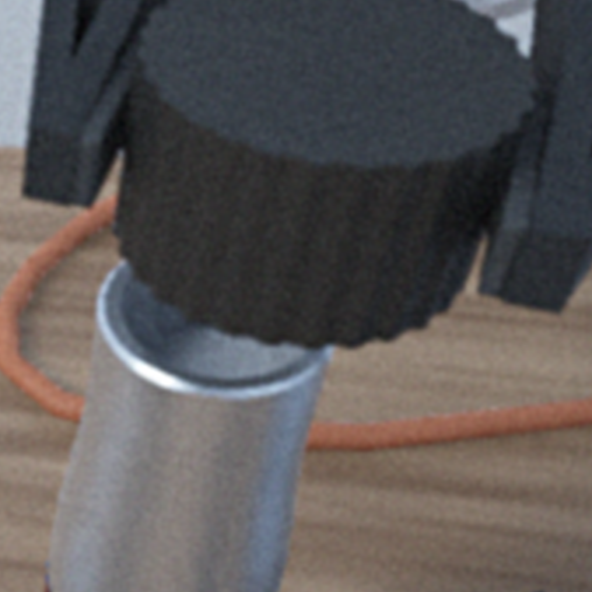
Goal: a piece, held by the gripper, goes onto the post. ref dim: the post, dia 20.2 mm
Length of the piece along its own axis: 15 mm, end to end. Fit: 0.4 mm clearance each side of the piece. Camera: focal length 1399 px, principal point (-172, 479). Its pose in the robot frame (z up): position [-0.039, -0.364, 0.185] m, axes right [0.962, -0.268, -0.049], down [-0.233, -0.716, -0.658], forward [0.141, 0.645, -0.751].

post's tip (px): (217, 310)
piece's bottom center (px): (287, 236)
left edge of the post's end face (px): (105, 289)
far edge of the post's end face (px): (234, 240)
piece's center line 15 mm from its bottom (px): (331, 61)
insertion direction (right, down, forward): [0.05, 0.66, 0.75]
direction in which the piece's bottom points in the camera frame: [0.03, 0.69, 0.73]

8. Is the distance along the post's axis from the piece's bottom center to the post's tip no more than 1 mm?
no
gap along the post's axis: 11.6 mm
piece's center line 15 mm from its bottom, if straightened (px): (329, 65)
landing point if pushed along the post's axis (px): (259, 345)

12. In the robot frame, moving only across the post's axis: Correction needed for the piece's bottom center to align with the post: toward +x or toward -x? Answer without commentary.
-x

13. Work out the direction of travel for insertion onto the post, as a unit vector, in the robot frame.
[0.00, 0.00, -1.00]

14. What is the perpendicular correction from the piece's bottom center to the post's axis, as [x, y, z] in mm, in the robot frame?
[-1.4, 5.2, 0.0]

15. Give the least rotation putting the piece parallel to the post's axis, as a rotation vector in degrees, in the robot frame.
[2, -1, 0]

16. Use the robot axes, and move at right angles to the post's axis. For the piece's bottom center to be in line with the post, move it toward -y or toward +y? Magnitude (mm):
+y, 5.2 mm

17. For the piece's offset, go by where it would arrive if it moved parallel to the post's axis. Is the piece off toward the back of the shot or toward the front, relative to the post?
Toward the front

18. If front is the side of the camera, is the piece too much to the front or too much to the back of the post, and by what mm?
Too much to the front, 3.5 mm.

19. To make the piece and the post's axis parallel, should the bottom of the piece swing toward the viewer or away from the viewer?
away
